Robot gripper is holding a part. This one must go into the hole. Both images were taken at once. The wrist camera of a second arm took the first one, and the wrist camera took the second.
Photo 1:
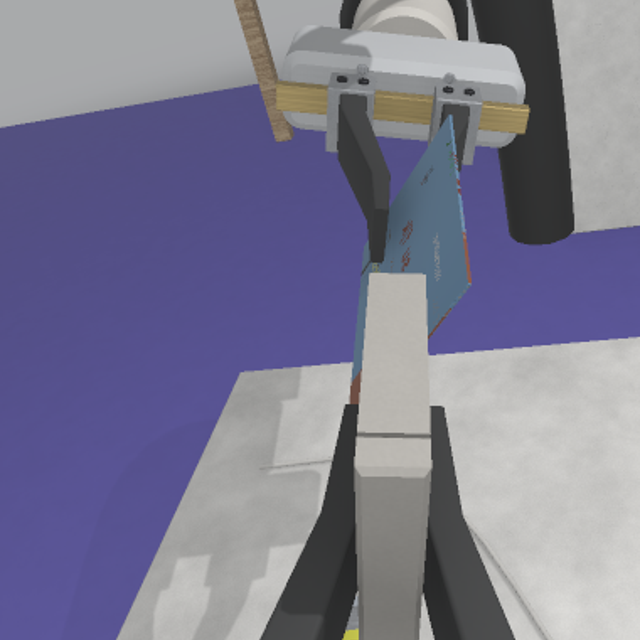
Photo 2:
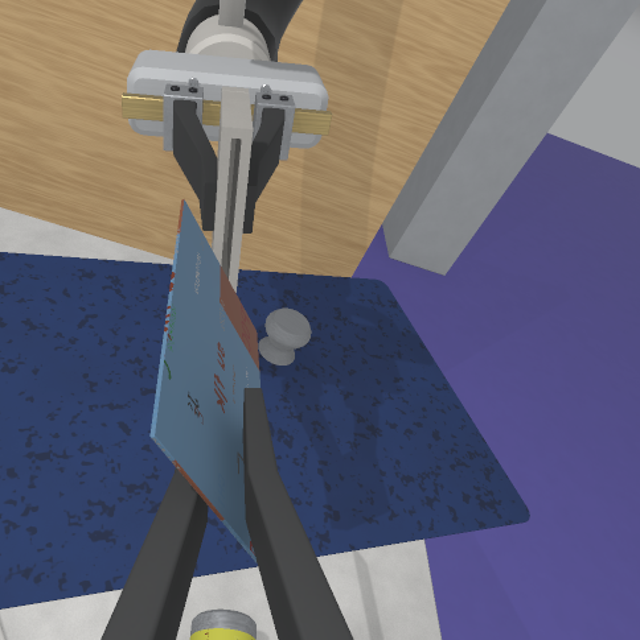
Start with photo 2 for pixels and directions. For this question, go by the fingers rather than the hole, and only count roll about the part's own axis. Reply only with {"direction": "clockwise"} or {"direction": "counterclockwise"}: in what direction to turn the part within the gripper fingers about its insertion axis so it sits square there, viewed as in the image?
{"direction": "clockwise"}
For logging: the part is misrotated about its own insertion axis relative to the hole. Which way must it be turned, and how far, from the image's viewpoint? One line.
clockwise 29 degrees
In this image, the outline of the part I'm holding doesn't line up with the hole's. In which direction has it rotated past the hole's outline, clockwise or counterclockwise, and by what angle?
Counterclockwise, 29°.
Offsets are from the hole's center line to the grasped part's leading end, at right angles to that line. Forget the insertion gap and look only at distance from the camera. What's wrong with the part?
Too far from the camera.
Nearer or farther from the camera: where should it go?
nearer
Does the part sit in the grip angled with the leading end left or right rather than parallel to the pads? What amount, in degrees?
0°
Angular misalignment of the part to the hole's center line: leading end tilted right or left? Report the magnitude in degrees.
0°
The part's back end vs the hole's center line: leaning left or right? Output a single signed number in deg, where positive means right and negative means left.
0
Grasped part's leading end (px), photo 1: (403, 369)
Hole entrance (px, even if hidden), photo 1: (394, 405)
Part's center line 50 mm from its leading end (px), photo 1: (404, 246)
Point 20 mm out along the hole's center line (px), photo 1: (396, 338)
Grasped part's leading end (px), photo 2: (222, 271)
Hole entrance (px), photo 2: (229, 221)
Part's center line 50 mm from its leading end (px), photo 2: (221, 385)
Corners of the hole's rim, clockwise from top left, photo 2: (231, 138), (241, 139), (227, 290), (219, 290)
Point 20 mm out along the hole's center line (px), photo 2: (229, 253)
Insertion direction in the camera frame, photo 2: [-0.04, -0.62, 0.78]
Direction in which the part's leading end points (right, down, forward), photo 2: [-0.04, -0.62, 0.78]
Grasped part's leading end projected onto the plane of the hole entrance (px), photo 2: (222, 241)
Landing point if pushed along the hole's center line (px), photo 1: (402, 432)
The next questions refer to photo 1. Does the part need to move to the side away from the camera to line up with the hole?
No
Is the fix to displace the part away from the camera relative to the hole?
No
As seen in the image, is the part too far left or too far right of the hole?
Too far right
